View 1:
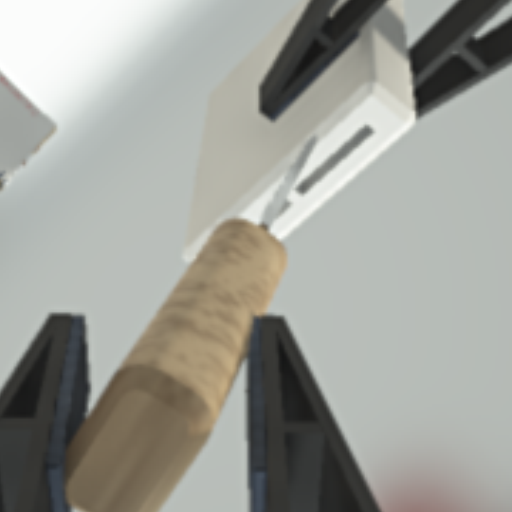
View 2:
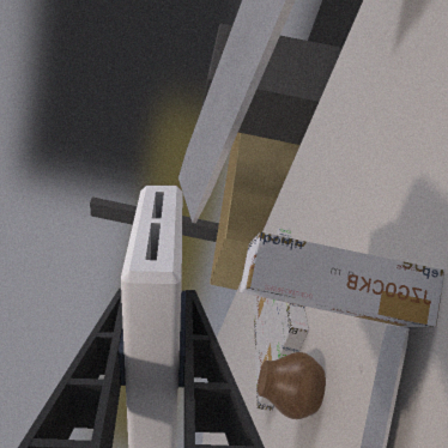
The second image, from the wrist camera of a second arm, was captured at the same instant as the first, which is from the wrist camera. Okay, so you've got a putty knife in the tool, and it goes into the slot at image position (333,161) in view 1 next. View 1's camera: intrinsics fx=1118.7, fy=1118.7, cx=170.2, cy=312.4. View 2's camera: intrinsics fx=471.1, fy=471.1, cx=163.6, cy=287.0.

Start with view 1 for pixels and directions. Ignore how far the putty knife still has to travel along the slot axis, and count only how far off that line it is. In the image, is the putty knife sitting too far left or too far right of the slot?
Left

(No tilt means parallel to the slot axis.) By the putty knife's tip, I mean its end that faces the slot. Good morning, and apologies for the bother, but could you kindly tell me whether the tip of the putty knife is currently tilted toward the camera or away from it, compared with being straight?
Away

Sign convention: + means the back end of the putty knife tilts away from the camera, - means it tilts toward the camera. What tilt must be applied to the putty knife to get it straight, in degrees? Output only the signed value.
+19

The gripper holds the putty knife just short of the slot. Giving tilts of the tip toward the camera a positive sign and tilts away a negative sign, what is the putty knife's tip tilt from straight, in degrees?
-19°

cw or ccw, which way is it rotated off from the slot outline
ccw

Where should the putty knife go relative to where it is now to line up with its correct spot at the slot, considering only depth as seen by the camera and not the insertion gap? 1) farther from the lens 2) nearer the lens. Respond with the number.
1

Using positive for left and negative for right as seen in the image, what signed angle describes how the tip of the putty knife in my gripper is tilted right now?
-7°

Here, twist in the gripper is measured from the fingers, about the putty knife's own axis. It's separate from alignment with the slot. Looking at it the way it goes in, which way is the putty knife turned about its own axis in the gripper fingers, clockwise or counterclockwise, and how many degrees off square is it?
30° clockwise

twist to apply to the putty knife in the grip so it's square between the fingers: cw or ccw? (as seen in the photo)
ccw

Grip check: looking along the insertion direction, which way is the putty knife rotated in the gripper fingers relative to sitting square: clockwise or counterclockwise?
Clockwise
